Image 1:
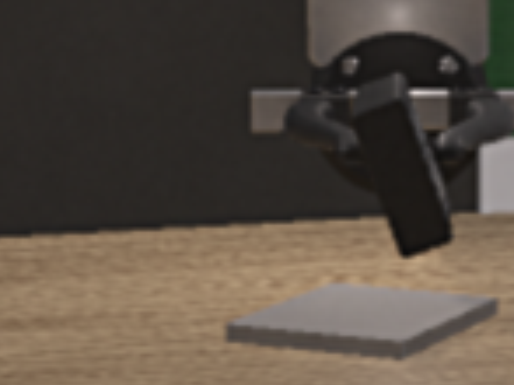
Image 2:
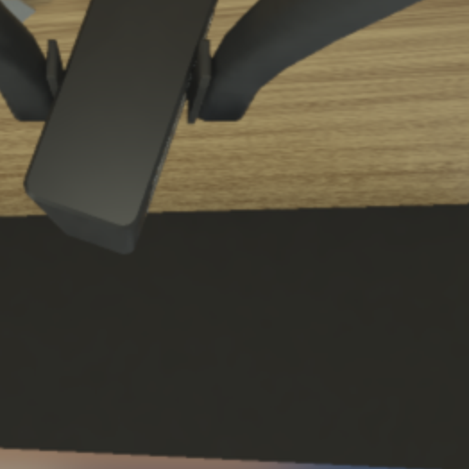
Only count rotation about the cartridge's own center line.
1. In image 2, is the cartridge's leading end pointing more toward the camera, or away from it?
Away
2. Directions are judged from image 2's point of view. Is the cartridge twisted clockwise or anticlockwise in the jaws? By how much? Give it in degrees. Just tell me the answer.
19° clockwise
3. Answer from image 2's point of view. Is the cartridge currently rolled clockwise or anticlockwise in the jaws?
Clockwise
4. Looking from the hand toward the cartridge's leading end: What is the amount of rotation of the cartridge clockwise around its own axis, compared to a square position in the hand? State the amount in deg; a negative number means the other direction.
19
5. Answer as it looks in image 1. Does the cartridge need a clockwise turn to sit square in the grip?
Yes
